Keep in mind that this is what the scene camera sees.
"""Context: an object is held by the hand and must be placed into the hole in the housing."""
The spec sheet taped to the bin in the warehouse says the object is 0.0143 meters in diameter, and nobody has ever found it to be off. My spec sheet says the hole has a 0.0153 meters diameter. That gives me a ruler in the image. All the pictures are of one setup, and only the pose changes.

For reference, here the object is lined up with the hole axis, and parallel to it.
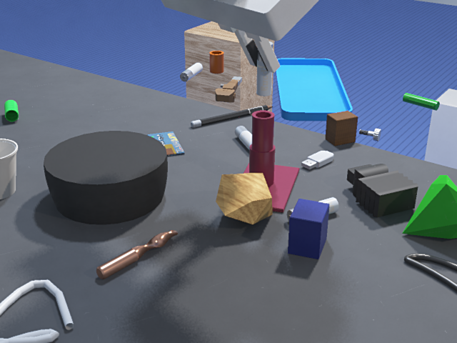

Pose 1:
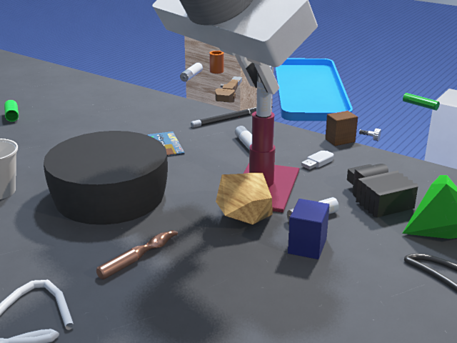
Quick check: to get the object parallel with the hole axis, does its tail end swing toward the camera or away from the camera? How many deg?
0°
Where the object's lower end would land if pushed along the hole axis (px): (263, 114)

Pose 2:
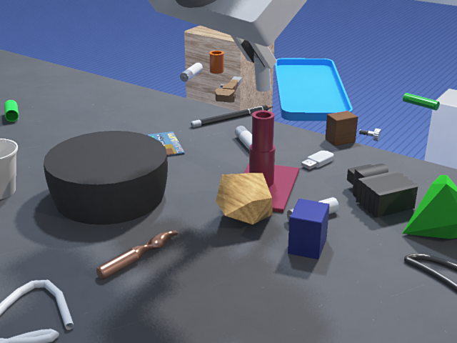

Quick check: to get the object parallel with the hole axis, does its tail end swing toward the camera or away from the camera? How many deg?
Away, 5°
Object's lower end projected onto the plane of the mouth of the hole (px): (262, 114)
